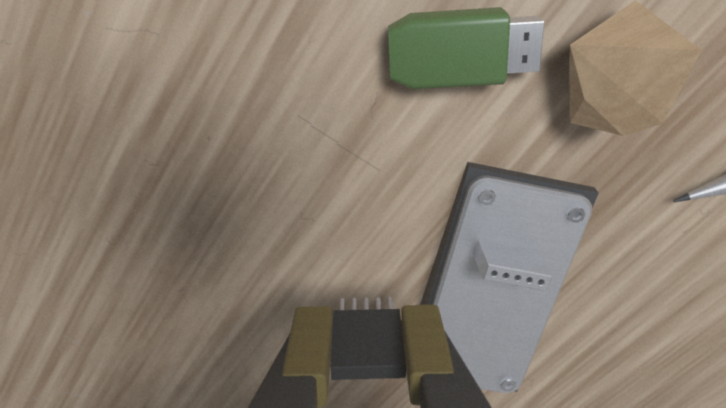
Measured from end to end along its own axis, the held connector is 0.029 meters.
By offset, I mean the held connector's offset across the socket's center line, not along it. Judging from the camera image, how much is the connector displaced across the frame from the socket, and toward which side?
43.9 mm toward the left
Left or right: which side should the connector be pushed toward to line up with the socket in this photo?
right
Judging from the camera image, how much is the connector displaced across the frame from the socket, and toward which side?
43.9 mm toward the left
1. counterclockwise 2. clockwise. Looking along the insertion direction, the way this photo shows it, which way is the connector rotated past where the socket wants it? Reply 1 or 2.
1
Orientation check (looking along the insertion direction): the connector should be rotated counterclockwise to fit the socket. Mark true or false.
False
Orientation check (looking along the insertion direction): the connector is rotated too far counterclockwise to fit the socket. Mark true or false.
True
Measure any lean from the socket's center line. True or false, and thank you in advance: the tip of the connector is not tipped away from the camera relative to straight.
True
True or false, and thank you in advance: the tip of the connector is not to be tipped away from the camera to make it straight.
False
